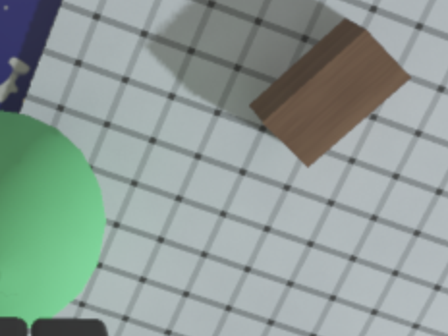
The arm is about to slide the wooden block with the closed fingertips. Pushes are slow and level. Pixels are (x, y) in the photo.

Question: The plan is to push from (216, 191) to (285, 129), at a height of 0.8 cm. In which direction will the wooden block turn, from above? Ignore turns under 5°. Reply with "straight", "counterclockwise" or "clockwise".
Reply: straight
